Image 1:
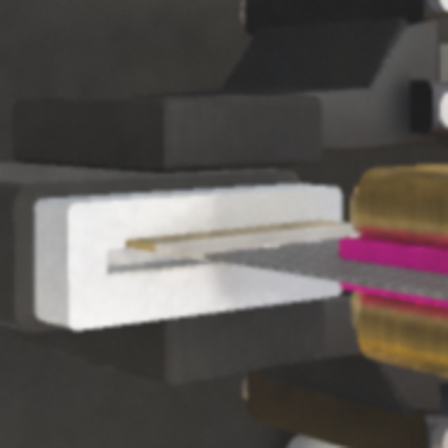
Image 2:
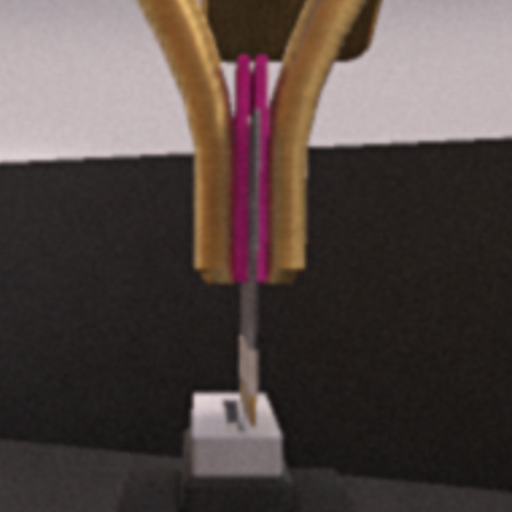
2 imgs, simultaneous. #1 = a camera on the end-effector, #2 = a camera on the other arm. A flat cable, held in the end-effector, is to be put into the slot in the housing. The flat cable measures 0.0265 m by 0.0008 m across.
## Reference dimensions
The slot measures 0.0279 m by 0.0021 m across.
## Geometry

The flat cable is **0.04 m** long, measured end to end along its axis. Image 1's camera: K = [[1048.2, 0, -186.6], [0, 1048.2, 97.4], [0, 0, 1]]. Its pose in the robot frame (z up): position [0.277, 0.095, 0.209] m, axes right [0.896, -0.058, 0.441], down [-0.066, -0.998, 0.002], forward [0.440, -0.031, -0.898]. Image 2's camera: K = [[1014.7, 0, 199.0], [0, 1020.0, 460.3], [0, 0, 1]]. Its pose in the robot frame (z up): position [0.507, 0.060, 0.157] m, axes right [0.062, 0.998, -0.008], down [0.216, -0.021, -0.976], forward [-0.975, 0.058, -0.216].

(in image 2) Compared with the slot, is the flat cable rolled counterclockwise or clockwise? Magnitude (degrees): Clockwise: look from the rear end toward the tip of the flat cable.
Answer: counterclockwise, 1.1°
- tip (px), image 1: (227, 232)
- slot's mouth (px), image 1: (215, 253)
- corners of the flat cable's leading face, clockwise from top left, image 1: (128, 239), (317, 219), (317, 226), (128, 247)
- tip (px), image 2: (246, 411)
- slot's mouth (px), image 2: (232, 413)
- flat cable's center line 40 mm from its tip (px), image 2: (251, 126)
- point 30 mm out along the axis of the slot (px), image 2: (234, 204)
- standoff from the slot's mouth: 0.5 mm
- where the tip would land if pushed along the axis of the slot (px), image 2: (246, 414)
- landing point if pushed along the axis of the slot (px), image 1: (224, 232)
